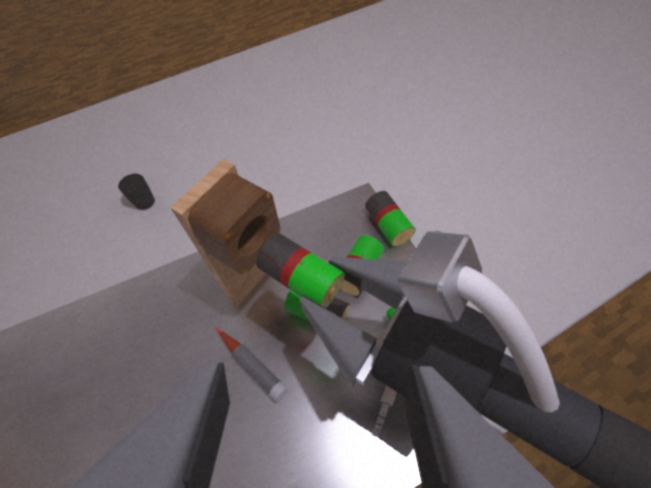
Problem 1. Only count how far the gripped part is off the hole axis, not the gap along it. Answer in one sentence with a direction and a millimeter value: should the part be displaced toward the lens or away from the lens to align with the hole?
It should be displaced 6 mm toward the lens.
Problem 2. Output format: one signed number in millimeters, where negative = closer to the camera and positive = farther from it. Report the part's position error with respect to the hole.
6
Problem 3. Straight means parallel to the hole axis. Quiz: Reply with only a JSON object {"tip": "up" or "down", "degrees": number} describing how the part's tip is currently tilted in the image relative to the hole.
{"tip": "up", "degrees": 2}
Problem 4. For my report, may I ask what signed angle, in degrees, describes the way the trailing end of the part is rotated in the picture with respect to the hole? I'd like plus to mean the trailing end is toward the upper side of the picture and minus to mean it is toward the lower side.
-2°
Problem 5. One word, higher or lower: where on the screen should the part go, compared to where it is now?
higher
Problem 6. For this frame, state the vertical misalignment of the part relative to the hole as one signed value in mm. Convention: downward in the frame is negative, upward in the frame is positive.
-4 mm
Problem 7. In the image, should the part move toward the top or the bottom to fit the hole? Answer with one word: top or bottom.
top
